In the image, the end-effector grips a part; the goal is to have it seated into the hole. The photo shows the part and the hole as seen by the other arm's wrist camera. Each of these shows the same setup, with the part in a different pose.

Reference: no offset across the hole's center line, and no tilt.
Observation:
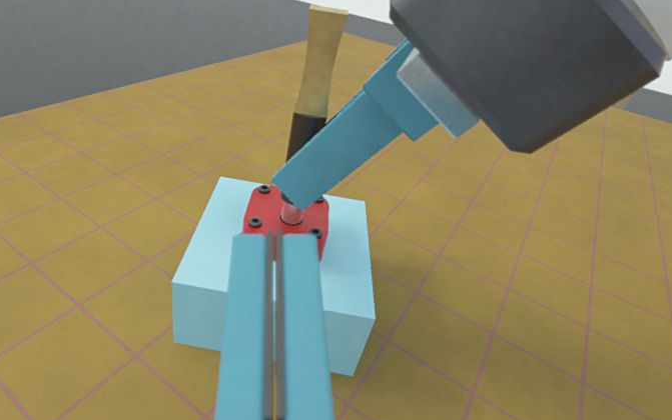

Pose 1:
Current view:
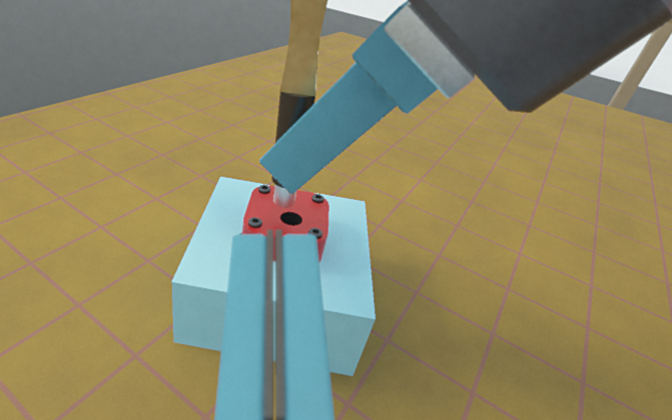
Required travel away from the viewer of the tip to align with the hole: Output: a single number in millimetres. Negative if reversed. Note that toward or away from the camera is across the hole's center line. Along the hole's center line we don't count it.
0.5
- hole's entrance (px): (291, 218)
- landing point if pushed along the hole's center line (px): (281, 217)
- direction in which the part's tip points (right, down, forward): [-0.08, 0.79, 0.61]
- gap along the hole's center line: 8.5 mm

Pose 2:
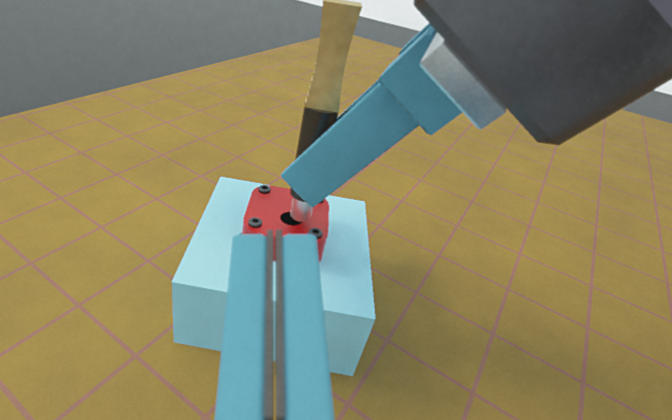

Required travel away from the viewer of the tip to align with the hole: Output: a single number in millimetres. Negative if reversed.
0.5
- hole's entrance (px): (291, 218)
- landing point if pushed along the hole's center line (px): (299, 220)
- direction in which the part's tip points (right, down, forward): [-0.12, 0.82, 0.57]
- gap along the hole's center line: 3.0 mm

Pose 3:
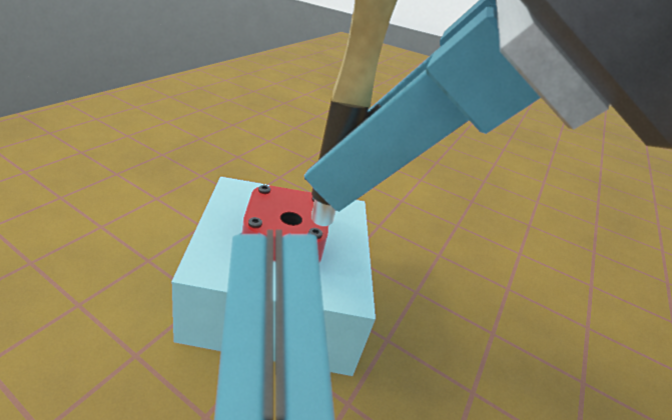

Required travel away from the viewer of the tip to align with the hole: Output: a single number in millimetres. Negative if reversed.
10.8
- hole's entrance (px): (291, 218)
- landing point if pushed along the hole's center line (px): (317, 240)
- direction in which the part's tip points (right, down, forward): [-0.12, 0.81, 0.58]
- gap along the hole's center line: 11.0 mm

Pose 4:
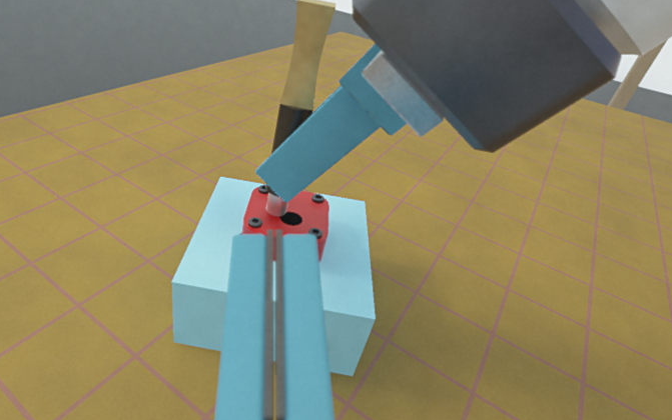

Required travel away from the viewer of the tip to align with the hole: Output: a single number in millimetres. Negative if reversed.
-2.0
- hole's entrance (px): (291, 218)
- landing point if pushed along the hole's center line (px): (275, 213)
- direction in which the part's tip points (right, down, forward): [-0.15, 0.81, 0.57]
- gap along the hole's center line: 1.6 mm
